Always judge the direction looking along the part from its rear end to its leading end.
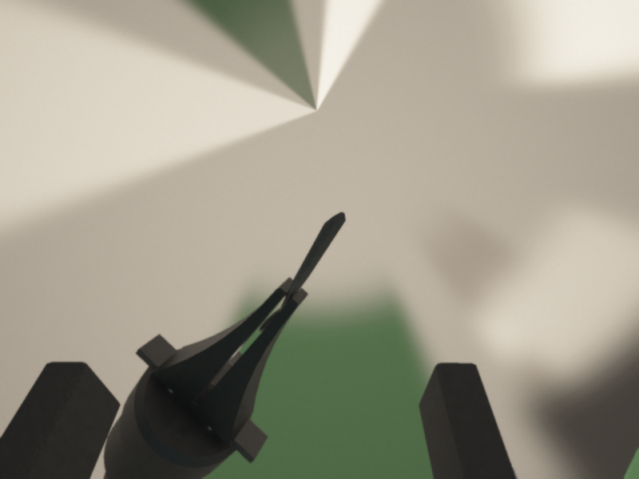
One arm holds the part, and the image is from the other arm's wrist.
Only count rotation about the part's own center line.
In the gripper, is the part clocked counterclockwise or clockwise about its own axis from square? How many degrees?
Counterclockwise, 14.3 degrees

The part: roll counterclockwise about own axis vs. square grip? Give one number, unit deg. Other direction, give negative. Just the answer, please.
14.3
